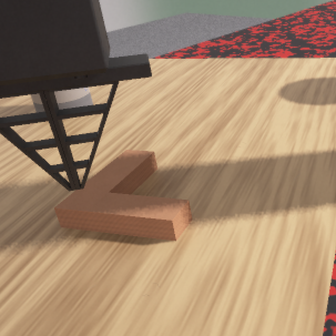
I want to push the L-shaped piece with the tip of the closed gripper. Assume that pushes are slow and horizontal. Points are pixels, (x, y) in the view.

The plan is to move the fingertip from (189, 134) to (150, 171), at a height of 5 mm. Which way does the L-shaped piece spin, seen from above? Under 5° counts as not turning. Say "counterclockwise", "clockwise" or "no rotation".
no rotation
